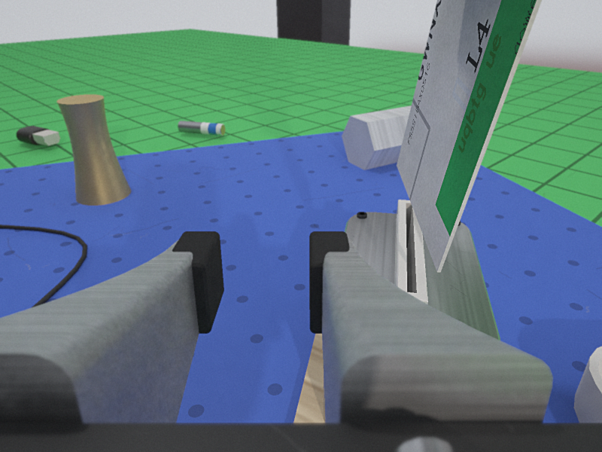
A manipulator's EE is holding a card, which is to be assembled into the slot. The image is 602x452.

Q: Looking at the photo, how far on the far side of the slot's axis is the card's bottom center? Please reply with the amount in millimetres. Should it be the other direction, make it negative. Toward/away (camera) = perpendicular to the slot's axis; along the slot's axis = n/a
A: -2.7
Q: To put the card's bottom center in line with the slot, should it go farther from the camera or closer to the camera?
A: Farther
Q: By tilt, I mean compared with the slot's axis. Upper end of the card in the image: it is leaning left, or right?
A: right
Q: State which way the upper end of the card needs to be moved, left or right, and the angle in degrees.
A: Left, 8 degrees
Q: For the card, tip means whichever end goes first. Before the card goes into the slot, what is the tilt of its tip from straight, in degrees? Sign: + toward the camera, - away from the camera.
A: -7°
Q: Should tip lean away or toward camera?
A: toward
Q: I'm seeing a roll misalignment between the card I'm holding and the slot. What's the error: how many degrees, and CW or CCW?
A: 13° CCW
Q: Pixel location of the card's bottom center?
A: [414, 210]
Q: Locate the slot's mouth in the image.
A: [410, 240]
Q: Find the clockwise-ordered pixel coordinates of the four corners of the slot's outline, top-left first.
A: [405, 202], [412, 203], [416, 293], [407, 292]
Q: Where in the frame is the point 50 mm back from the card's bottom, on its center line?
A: [467, 33]
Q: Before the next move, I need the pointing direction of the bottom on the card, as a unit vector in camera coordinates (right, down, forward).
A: [-0.09, 0.79, 0.60]
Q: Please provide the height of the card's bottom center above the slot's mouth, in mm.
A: 11.7 mm
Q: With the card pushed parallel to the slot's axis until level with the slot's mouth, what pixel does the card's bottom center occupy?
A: [410, 244]
